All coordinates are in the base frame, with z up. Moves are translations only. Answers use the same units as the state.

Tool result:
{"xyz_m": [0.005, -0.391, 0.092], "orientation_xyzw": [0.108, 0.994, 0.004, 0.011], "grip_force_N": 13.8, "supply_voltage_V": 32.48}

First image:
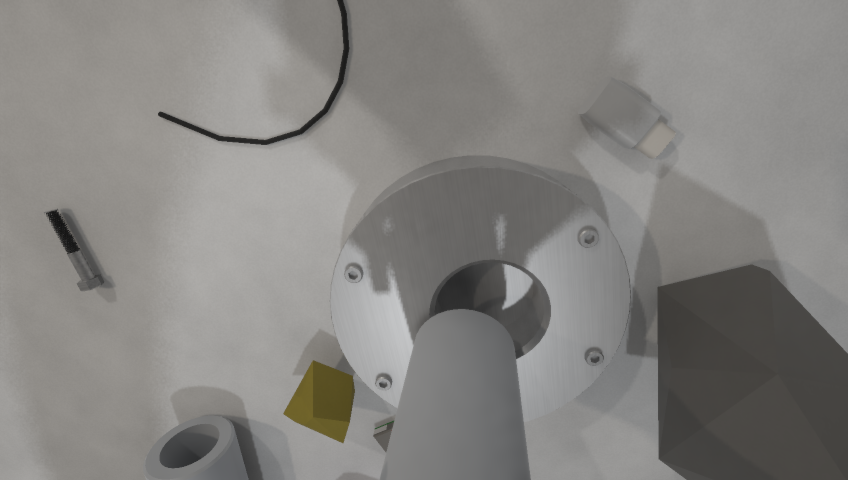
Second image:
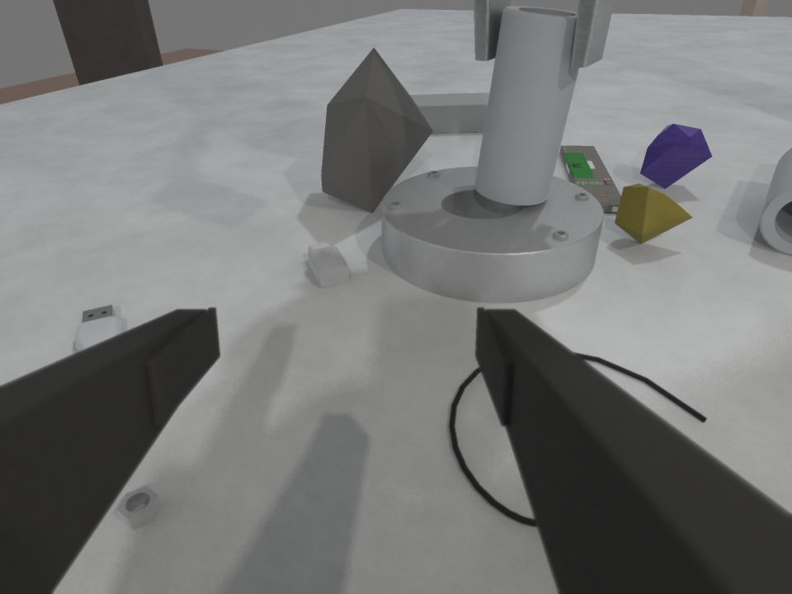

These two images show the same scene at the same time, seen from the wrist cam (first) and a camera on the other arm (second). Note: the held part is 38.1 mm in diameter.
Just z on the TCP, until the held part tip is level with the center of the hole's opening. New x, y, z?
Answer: [0.005, -0.391, 0.089]
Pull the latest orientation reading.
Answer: [0.108, 0.994, 0.004, 0.011]
